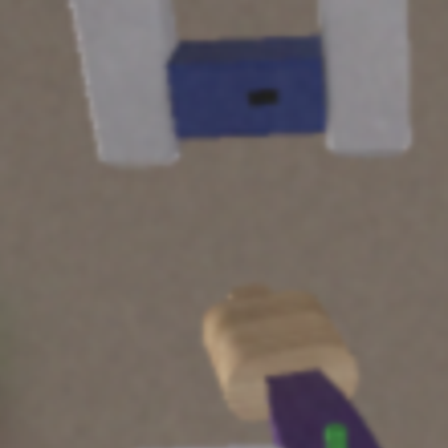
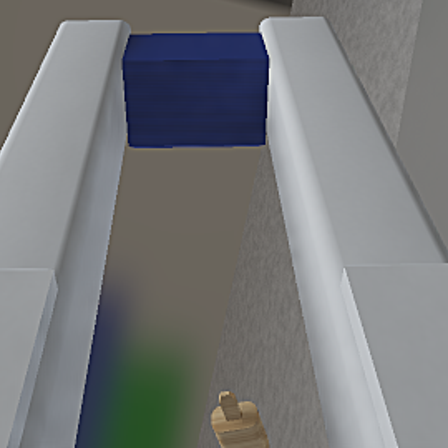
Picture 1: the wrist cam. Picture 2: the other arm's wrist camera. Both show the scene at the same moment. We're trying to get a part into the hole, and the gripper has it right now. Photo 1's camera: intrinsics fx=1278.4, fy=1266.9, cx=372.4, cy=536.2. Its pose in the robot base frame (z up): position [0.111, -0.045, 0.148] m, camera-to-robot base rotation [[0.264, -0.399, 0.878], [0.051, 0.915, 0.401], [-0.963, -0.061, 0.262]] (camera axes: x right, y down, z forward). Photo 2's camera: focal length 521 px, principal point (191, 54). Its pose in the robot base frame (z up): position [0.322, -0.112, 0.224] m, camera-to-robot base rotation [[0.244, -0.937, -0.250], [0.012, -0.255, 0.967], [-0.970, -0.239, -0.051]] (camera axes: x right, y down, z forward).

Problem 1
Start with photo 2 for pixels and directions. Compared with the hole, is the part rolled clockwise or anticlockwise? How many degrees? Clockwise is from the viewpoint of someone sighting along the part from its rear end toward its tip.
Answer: Unclear from this view: probably between 27° clockwise and 5° anticlockwise. A closer look or another angle would help.

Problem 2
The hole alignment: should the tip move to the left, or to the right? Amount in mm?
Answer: 3.0 mm left

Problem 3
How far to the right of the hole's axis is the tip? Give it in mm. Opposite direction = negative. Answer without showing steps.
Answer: +3.0

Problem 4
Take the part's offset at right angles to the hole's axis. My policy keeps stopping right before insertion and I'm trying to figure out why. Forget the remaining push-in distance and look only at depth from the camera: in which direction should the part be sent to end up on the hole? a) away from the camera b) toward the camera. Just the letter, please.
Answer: b

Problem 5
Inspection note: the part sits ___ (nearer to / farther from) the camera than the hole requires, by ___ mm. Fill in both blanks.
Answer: Farther from, 0.9 mm

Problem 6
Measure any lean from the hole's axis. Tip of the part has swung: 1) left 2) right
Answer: 1

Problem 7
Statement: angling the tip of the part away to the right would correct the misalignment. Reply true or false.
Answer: true

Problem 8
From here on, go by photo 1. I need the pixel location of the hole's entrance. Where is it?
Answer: (262, 97)

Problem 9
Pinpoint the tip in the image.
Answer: (246, 288)

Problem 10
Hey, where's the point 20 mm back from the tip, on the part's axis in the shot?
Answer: (290, 378)

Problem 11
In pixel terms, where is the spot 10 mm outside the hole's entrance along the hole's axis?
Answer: (257, 117)

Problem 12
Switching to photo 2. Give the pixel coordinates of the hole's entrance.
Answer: (210, 134)

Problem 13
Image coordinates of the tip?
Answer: (224, 393)

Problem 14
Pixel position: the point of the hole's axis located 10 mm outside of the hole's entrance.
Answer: (210, 182)

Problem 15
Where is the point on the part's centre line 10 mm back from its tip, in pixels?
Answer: (235, 419)

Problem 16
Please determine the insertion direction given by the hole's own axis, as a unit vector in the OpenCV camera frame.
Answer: [-0.02, -0.91, -0.41]

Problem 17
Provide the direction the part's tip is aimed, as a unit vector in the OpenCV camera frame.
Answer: [-0.27, -0.87, -0.41]

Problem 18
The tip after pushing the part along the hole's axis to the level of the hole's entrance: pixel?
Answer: (228, 131)

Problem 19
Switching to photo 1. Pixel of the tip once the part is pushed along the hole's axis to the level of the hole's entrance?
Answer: (285, 102)

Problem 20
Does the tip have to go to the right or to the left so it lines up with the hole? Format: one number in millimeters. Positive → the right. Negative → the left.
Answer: -3.1

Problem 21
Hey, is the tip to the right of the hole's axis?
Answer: yes
